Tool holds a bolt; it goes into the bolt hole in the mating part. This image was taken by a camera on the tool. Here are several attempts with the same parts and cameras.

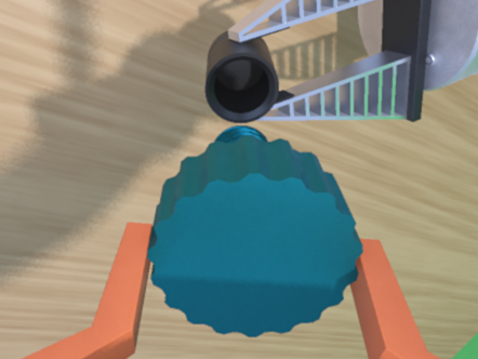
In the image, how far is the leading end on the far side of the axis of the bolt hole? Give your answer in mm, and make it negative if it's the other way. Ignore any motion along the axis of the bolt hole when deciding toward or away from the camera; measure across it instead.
11
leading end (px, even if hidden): [240, 151]
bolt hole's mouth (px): [241, 89]
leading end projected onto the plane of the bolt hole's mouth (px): [237, 116]
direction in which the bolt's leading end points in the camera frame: [0.03, -0.53, 0.85]

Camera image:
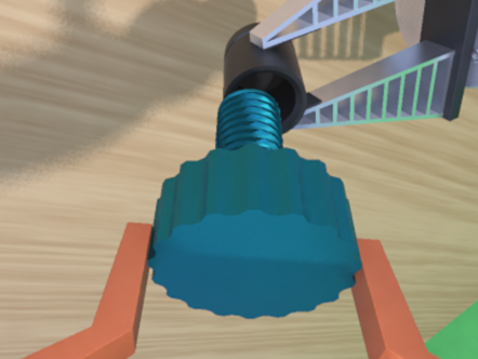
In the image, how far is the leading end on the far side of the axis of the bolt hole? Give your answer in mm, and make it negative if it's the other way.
-3
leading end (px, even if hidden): [248, 113]
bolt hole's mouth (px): [264, 104]
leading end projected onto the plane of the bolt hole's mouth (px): [247, 97]
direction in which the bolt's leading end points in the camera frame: [0.06, -0.76, 0.65]

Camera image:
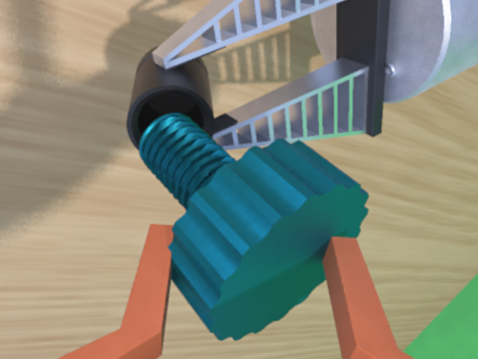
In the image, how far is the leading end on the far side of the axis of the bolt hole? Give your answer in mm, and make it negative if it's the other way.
2
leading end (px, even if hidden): [165, 139]
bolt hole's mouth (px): [170, 126]
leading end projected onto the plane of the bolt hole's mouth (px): [165, 130]
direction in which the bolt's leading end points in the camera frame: [-0.56, -0.58, 0.59]

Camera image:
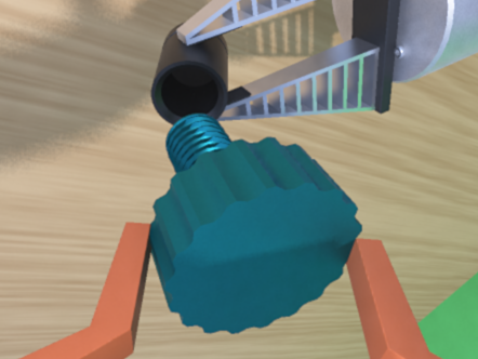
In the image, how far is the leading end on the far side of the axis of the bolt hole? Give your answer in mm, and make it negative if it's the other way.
2
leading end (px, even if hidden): [193, 139]
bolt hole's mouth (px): [189, 96]
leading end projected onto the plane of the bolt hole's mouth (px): [197, 102]
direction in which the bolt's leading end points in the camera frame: [-0.30, -0.60, 0.74]

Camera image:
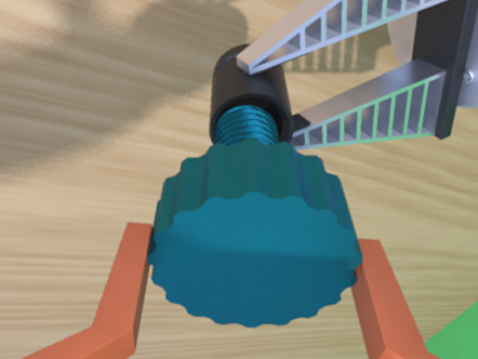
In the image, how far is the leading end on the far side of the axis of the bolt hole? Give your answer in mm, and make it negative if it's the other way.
-2
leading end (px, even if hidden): [245, 130]
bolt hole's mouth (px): [251, 130]
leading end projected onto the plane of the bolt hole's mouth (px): [245, 127]
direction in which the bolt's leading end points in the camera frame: [0.06, -0.66, 0.75]

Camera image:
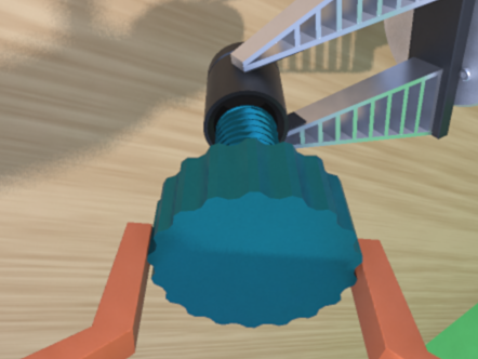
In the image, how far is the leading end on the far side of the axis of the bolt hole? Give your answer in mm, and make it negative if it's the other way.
0
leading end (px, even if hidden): [245, 130]
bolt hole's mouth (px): [245, 128]
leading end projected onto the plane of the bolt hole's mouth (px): [245, 128]
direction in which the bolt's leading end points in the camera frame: [0.06, -0.66, 0.75]

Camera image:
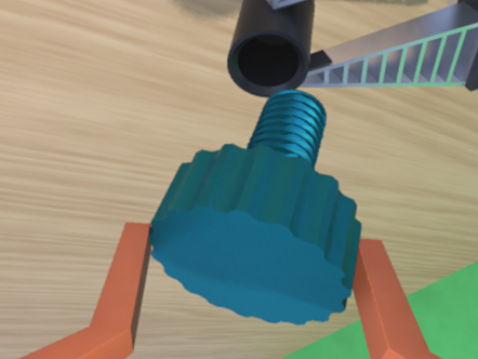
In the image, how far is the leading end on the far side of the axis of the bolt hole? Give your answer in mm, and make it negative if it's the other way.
-1
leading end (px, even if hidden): [294, 114]
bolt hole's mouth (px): [267, 66]
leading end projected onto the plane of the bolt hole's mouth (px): [300, 67]
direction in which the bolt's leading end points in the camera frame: [0.35, -0.74, 0.58]
